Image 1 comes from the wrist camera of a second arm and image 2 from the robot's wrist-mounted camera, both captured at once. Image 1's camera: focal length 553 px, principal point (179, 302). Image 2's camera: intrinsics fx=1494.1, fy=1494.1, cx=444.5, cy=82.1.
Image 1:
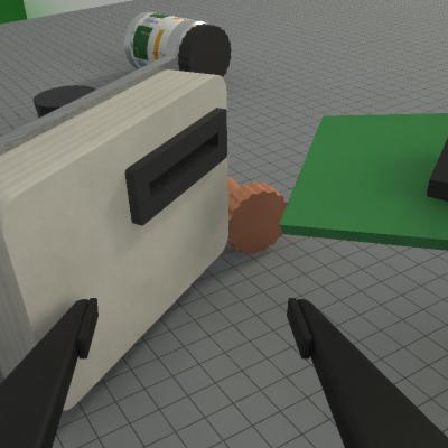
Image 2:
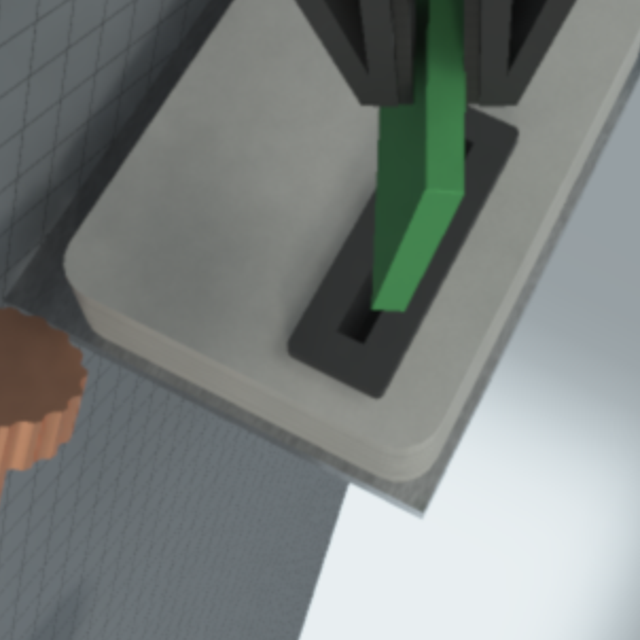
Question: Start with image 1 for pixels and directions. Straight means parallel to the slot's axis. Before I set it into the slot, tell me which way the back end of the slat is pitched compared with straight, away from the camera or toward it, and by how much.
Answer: Toward the camera by 4°
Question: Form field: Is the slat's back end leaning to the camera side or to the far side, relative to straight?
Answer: The back end leans 4° to the camera side.
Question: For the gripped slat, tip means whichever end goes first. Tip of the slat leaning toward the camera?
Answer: No
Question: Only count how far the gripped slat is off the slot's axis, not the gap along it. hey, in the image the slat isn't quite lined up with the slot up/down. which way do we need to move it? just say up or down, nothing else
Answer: down
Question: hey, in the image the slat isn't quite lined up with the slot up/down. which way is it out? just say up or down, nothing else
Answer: up
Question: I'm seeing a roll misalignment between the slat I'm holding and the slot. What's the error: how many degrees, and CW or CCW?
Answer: 26° CCW
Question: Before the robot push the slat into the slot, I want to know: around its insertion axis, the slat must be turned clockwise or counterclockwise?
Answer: Clockwise
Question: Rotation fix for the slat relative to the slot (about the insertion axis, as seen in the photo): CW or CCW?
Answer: CW
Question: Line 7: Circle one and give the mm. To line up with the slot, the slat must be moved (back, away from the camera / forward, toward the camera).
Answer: Forward, toward the camera, 6.0 mm
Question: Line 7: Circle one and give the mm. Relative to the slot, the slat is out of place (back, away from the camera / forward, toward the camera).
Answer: Back, away from the camera, 6.0 mm
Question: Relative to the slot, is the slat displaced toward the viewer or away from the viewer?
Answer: Away from the viewer
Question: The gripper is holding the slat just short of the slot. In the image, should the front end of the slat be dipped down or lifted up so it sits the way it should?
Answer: up
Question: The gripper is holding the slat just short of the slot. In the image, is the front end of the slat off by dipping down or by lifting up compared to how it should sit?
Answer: down
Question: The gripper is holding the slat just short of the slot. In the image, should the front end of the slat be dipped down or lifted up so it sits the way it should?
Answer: up
